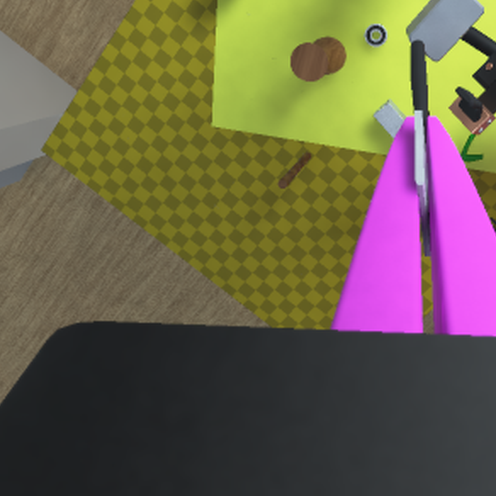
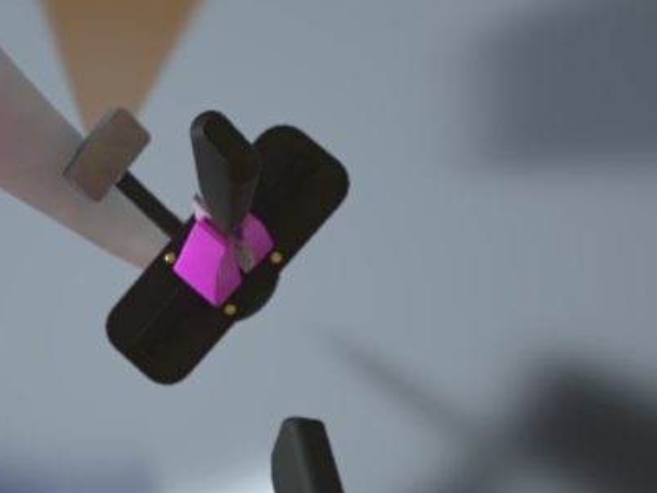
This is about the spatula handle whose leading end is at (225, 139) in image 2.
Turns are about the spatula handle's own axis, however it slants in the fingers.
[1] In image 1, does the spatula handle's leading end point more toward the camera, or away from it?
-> away
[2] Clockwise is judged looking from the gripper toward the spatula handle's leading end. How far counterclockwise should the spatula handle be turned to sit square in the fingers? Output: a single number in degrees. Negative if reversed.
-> -7
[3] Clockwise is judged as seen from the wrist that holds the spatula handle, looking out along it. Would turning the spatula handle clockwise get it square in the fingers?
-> yes
